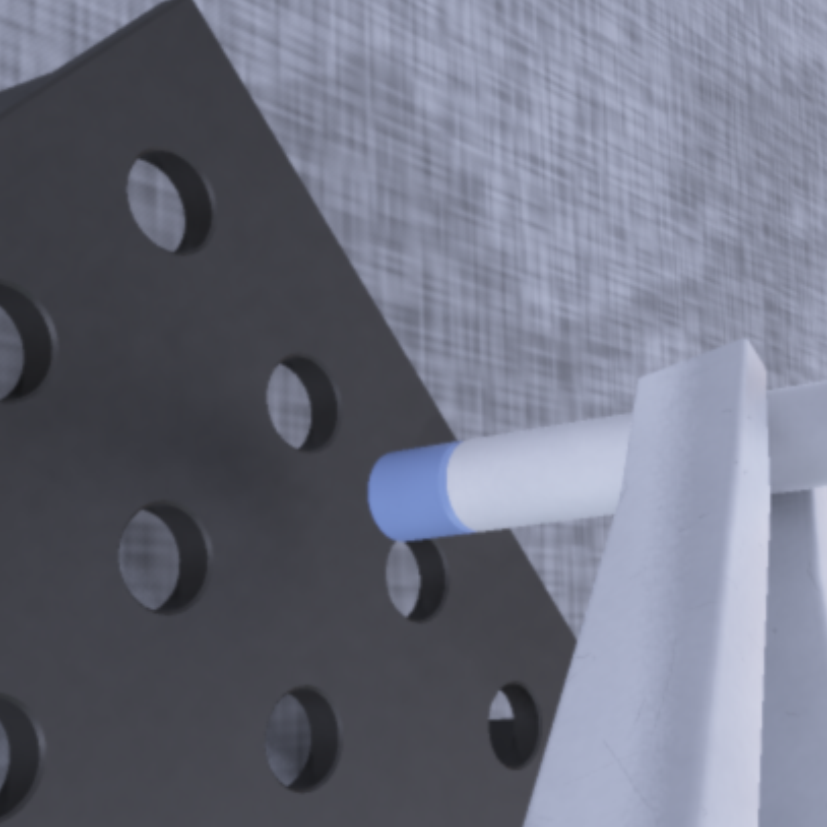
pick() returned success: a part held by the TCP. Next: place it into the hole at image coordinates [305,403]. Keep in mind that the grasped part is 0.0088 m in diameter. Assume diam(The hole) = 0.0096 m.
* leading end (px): (391, 497)
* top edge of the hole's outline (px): (297, 356)
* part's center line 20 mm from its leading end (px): (559, 473)
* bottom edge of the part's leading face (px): (397, 531)
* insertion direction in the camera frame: [-0.88, 0.13, 0.46]
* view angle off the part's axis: 49°
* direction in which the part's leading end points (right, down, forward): [-0.89, 0.13, 0.45]
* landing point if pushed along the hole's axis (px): (322, 507)
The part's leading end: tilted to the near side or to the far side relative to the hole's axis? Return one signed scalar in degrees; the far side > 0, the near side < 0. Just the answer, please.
-1
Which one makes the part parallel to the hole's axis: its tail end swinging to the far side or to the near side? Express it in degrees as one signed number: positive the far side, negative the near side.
-1
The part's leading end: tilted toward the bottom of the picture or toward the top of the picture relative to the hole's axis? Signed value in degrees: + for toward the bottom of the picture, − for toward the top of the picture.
0
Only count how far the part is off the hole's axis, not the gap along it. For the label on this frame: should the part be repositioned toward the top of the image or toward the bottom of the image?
Top
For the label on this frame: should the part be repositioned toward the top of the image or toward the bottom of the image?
Top
